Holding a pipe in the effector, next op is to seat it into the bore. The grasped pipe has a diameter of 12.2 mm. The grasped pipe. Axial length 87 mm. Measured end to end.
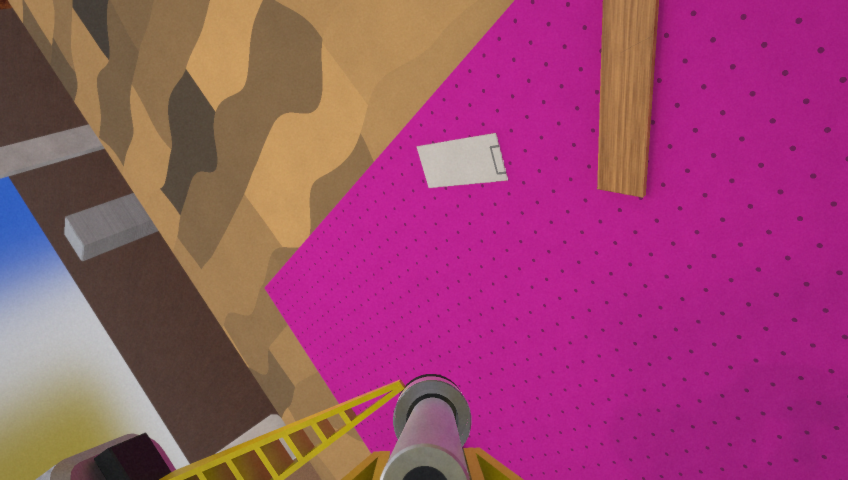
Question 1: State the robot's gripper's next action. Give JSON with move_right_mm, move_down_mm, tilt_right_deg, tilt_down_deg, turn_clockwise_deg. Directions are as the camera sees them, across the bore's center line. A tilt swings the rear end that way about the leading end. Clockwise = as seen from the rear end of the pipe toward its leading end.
{"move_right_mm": 0.0, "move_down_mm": 0.0, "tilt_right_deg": 2, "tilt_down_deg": 2, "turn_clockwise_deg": 0}
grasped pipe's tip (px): (432, 420)
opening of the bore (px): (432, 420)
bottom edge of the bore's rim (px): (432, 447)

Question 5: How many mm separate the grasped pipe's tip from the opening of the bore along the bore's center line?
Can't tell exactly from nearly end-on: about 0 to 13 mm. A look from the side would settle it.
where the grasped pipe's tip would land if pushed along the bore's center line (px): (432, 420)
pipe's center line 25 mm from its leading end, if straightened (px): (434, 436)
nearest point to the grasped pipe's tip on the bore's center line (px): (432, 420)
